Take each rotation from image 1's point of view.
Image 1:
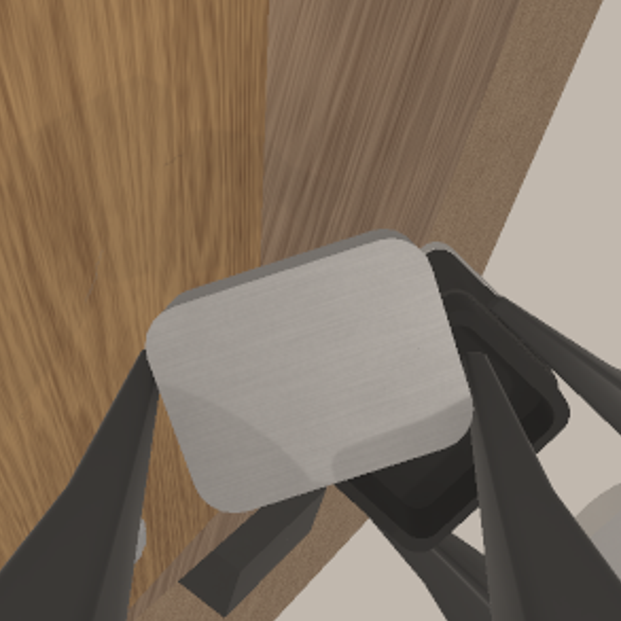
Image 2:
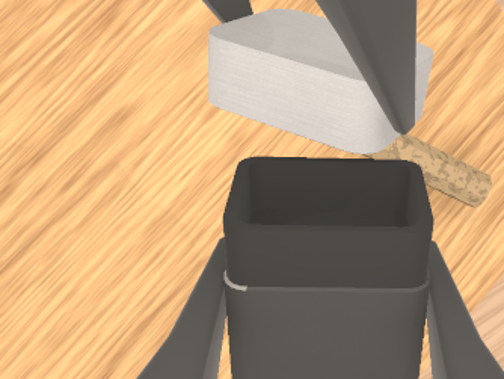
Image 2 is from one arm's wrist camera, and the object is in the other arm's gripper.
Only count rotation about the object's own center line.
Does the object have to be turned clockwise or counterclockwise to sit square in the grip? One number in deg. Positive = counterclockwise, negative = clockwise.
-19
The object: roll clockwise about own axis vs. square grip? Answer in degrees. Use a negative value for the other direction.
-19
